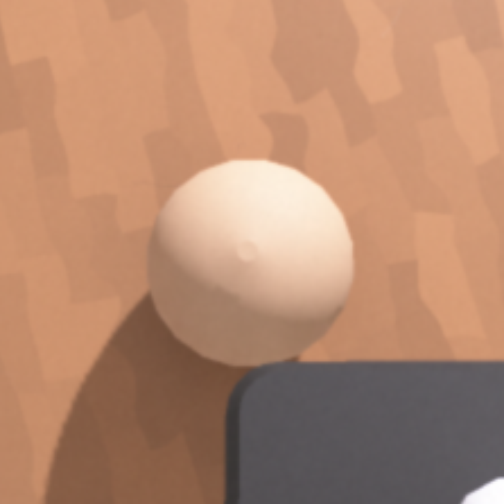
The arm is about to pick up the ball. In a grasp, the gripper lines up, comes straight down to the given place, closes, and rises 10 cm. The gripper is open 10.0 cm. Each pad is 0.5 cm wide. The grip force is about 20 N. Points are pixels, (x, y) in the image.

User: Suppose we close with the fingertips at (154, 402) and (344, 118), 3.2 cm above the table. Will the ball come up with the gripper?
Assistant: Yes.
